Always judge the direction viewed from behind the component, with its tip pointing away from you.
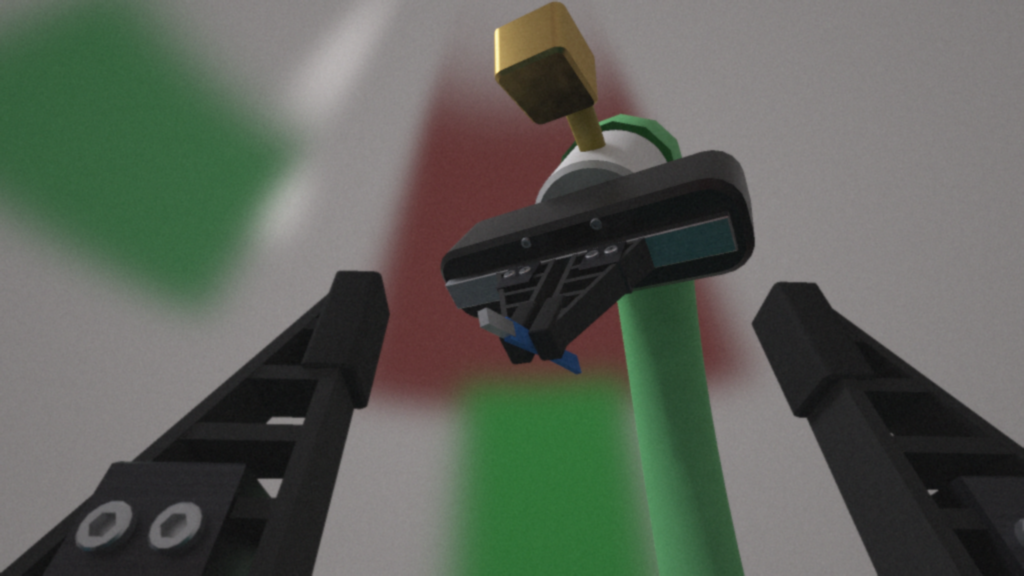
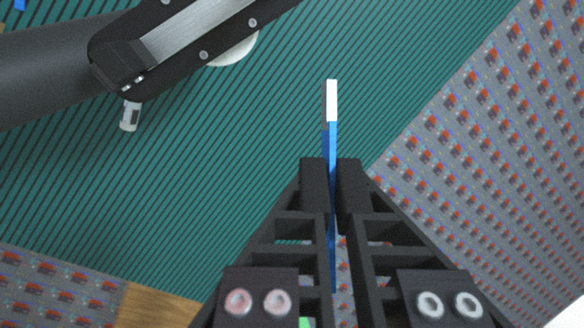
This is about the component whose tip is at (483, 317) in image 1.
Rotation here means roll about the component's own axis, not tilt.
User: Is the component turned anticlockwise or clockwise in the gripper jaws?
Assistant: clockwise
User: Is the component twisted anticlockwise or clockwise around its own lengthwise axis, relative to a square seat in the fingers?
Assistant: clockwise
